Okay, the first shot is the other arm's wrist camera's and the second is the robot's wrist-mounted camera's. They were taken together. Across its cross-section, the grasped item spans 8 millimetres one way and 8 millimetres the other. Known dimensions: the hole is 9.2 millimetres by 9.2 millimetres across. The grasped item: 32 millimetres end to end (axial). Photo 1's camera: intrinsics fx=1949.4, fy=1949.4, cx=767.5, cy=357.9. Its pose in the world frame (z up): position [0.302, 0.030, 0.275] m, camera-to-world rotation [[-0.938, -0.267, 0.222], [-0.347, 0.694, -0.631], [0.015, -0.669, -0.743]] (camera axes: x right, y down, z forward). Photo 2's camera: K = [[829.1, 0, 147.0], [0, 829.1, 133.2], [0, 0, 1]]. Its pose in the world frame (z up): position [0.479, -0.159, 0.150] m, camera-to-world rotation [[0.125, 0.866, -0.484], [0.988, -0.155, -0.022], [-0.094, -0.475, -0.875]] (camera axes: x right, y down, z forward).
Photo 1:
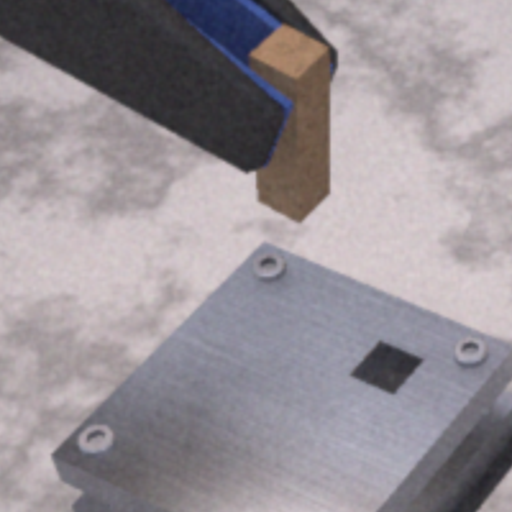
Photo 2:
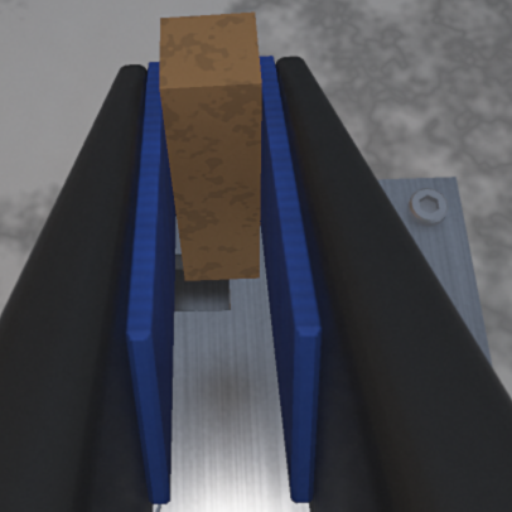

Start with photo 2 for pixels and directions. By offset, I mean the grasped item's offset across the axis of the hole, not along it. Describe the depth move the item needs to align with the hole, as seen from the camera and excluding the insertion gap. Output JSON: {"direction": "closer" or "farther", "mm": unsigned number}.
{"direction": "farther", "mm": 9.2}

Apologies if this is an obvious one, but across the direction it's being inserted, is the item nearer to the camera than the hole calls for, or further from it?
nearer

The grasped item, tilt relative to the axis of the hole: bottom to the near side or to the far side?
Near side

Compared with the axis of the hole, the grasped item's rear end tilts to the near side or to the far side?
Far side

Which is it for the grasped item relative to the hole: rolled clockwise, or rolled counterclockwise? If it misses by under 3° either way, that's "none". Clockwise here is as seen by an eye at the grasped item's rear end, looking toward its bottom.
none
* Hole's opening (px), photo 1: (387, 367)
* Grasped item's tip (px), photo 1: (294, 197)
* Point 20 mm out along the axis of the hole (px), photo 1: (371, 286)
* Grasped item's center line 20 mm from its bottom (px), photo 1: (291, 107)
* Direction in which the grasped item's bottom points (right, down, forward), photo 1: [-0.17, 0.60, 0.78]
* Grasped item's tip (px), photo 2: (220, 247)
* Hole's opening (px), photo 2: (199, 281)
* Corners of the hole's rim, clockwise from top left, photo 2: (170, 255), (227, 253), (229, 309), (170, 310)
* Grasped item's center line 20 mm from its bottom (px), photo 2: (214, 137)
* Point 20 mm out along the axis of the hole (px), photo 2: (193, 235)
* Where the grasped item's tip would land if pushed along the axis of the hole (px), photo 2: (224, 337)
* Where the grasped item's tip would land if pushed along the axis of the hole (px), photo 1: (331, 362)

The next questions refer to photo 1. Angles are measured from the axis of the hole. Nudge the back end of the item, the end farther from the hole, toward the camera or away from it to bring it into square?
Away from it
